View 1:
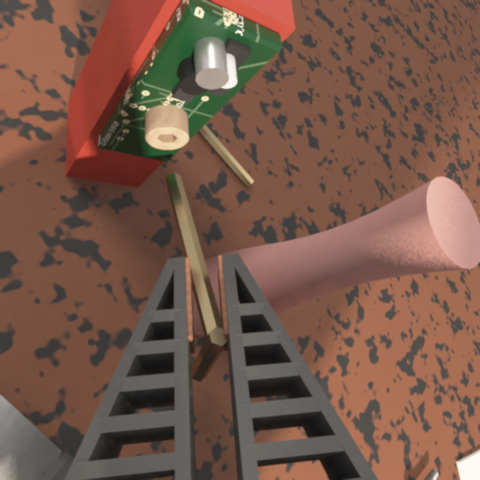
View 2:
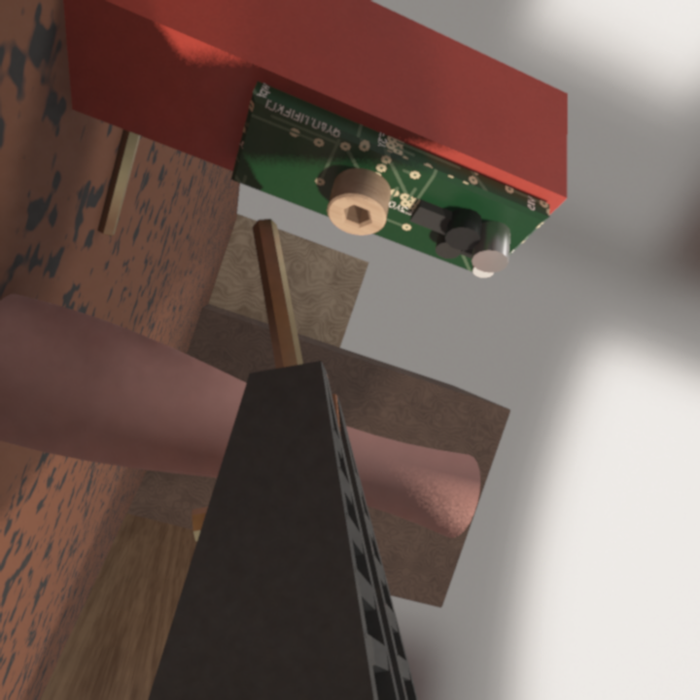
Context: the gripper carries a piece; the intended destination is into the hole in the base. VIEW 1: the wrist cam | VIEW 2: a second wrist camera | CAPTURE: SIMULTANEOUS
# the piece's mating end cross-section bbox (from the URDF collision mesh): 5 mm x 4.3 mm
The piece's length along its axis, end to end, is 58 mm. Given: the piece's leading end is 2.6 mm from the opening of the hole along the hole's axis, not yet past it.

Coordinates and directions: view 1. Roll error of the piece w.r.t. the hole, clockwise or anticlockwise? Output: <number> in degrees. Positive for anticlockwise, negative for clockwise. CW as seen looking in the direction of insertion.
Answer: 12.6
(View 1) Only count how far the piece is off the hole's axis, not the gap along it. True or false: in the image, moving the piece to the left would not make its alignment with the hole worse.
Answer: True
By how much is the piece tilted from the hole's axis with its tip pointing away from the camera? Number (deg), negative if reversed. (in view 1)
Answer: 21.1
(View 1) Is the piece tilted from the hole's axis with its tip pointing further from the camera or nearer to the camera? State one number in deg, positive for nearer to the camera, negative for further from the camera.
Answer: -21.1
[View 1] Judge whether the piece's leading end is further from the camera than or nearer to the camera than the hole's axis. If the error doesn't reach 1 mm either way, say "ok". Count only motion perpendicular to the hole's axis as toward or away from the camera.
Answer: further
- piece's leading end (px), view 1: [172, 177]
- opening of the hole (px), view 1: [167, 140]
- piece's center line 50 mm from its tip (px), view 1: [210, 320]
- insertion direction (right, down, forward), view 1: [-0.08, -0.96, 0.27]
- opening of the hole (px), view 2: [356, 216]
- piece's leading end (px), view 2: [264, 224]
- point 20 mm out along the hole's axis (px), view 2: [337, 301]
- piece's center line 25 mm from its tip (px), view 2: [284, 337]
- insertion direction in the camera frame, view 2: [0.18, -0.86, 0.48]
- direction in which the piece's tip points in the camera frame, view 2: [-0.20, -0.91, 0.37]
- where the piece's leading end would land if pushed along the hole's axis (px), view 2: [267, 214]
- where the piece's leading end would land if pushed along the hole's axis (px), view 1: [172, 169]
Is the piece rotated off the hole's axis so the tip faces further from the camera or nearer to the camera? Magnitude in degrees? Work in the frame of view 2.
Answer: nearer, 1.6 deg
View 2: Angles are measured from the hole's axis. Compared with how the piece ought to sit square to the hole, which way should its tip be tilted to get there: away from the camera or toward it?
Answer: Away from the camera
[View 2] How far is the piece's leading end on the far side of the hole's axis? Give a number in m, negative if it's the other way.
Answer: 0.0071
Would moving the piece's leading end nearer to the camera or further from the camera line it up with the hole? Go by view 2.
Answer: nearer
